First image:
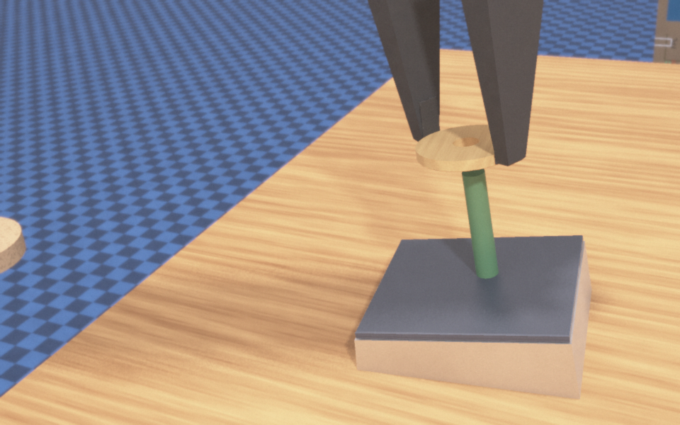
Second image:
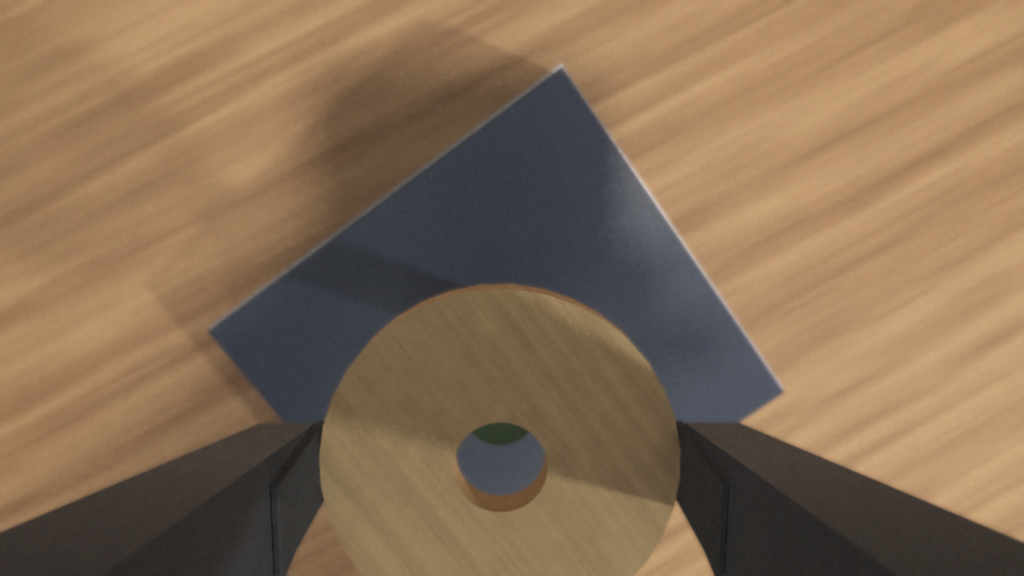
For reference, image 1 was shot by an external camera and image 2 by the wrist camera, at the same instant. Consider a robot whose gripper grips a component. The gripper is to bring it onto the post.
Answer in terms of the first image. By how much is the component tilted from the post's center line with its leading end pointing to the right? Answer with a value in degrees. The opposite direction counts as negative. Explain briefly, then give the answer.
Leading end at (467, 152)
10 mm back along its center line: (464, 130)
If it were straight, that would be at (464, 131)
The difference has a component of 0.8 px to the right
At about 2.38 px/mm, that's 0.8 / 2.38 = 0.3 mm
Its tail end leans asin(0.3 / 10) = 2° that way, so its leading end points to the left
=> -2
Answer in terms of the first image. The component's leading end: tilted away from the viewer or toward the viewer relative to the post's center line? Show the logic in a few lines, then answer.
Leading end at (467, 152)
10 mm back along its center line: (464, 130)
If it were straight, that would be at (464, 131)
The difference has a component of 0.3 px away from the viewer
At about 0.85 px/mm, that's 0.3 / 0.85 = 0.4 mm
Its tail end leans asin(0.4 / 10) = 2° that way, so its leading end points toward the viewer
=> Toward
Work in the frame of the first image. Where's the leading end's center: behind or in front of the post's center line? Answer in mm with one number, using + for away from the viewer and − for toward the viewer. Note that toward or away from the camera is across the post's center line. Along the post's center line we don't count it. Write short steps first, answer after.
The first image: leading end at (467, 152), post at (473, 171)
The second image: leading end at (500, 453), post at (500, 411)
Let g be the gap along the axis, d the offset away from the first image's camera, and s the offset to the right in the first image
s ≈ -1.4 mm
In the first image it looks 8.6 mm out along the axis: 0.92 g + 0.4 d = 8.6
In the second image it looks 5.3 mm out along the axis: 0.35 g - 0.61 d - 0.71 s = 5.3
Solving: g = 9.9 mm, d = -1.4 mm
=> -1.4
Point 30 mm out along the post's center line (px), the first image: (464, 107)
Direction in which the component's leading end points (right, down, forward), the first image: [0.16, 0.91, 0.39]
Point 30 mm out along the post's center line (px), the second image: (500, 518)
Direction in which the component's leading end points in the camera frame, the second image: [-0.01, -0.14, 0.99]
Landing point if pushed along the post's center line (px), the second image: (500, 423)
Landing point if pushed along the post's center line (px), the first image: (470, 173)
